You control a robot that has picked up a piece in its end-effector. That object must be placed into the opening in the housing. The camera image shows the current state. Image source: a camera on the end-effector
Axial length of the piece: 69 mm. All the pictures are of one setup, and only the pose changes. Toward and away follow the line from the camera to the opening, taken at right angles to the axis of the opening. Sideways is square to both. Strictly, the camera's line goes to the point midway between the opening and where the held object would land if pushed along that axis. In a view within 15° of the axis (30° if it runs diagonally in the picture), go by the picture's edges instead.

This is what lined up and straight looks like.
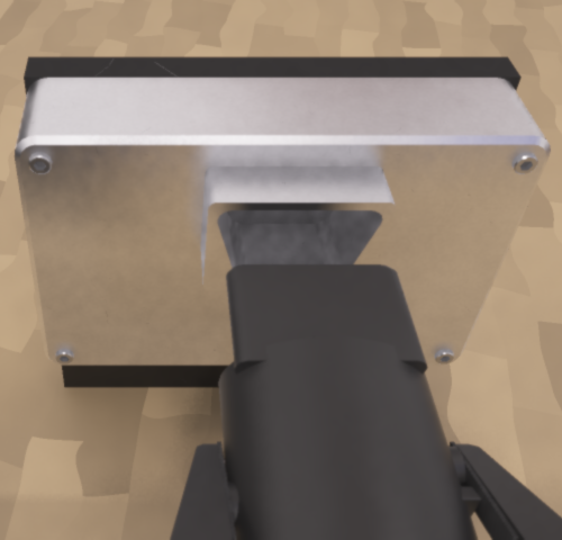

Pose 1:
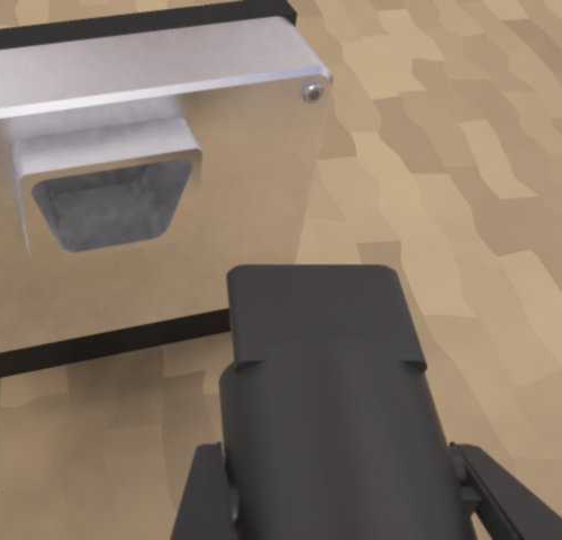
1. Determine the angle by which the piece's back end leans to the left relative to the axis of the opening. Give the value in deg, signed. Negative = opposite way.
14
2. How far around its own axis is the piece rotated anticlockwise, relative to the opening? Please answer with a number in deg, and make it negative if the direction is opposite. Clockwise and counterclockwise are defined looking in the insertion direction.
1
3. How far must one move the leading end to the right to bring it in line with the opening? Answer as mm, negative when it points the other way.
-26.9
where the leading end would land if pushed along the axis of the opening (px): (252, 203)
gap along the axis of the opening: 29.2 mm

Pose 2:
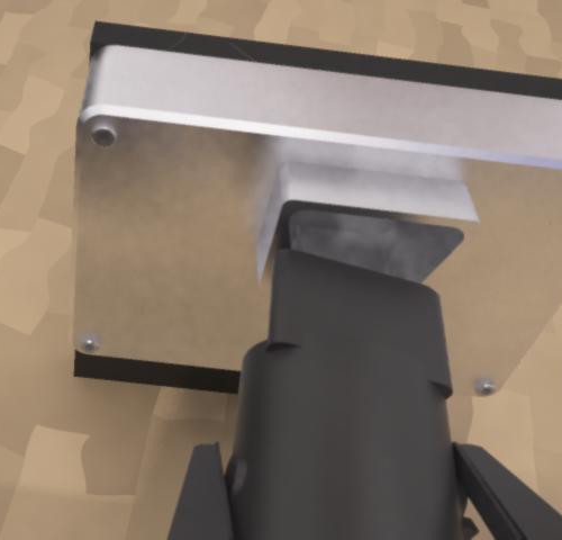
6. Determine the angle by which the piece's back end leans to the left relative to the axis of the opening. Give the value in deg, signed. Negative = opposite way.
6
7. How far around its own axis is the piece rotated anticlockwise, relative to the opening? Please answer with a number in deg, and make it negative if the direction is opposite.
-6
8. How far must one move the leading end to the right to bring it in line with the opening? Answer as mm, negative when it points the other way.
5.6
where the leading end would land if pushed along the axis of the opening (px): (337, 278)
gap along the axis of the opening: 5.9 mm
